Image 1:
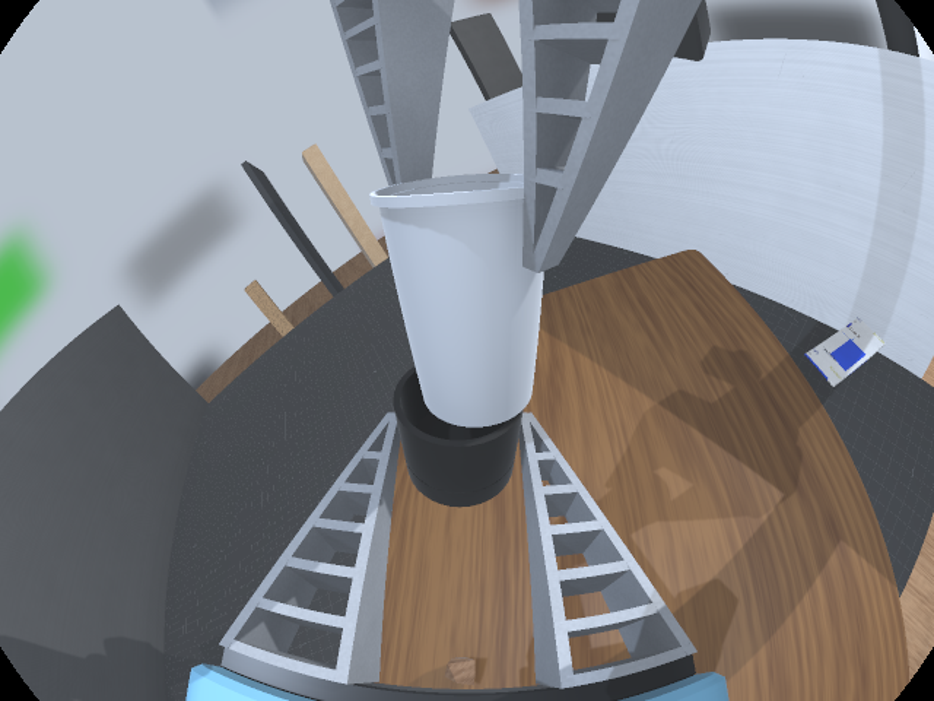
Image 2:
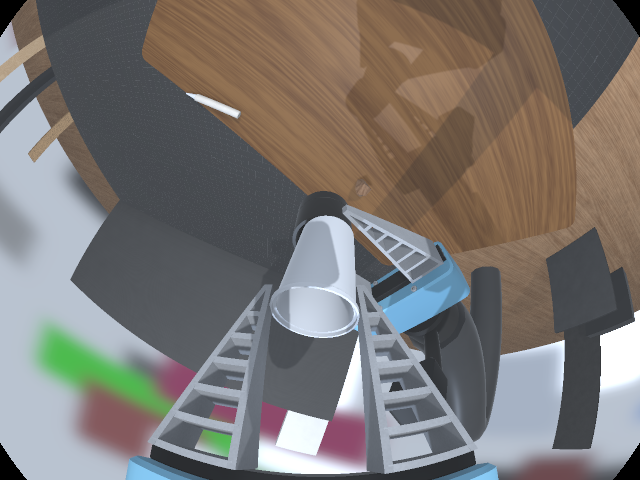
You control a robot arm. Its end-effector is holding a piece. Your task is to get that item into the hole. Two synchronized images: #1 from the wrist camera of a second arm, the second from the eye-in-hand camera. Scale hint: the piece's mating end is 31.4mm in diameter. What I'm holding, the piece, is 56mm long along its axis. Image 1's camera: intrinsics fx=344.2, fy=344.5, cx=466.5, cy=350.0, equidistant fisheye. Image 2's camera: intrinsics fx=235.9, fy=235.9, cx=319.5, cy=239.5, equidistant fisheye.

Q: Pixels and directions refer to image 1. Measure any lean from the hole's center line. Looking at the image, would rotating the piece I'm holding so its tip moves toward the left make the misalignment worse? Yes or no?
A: No
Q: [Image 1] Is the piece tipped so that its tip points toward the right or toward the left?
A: Its tip points toward the right.
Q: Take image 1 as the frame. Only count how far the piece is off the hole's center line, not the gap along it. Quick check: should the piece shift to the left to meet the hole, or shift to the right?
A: It should shift to the left.
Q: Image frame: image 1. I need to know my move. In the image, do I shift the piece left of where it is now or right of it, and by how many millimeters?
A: Left of it, 5.4 mm
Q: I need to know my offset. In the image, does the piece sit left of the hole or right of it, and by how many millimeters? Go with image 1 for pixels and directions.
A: Right of it, 5.4 mm
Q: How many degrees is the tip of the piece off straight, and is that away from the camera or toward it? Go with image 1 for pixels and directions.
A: 4°, toward the camera
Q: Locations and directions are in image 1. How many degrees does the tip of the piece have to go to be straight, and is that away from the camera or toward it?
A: 4°, away from the camera
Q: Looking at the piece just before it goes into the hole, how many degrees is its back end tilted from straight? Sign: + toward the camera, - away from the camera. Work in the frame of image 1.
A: -4°
